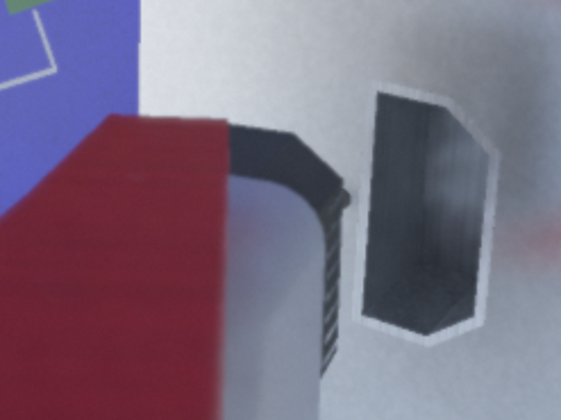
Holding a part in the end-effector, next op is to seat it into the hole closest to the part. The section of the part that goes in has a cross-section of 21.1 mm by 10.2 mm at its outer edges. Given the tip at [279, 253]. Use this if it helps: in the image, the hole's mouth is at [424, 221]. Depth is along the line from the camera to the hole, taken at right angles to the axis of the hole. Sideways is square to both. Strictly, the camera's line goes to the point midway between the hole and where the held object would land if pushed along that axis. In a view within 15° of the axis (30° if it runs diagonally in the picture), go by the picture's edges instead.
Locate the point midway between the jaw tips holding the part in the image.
[173, 376]
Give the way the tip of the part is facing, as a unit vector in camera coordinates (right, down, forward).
[0.28, -0.24, 0.93]
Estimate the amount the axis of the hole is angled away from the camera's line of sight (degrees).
34 degrees
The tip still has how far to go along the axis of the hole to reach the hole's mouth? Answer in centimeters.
1.38 cm
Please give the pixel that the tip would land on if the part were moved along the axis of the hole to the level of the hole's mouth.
[360, 192]
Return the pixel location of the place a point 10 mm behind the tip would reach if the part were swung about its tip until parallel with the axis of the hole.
[207, 309]
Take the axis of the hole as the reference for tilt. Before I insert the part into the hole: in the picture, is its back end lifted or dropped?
Dropped
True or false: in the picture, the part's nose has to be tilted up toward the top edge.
False
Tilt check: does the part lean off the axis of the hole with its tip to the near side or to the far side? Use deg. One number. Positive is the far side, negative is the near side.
+7
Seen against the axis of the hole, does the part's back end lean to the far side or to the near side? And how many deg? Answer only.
Near side, 7 degrees
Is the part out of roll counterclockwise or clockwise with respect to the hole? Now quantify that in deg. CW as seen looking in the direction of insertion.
Counterclockwise, 1 degree
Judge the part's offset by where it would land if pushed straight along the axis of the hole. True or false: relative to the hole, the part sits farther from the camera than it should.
True
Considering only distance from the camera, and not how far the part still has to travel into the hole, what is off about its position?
It is too far from the camera
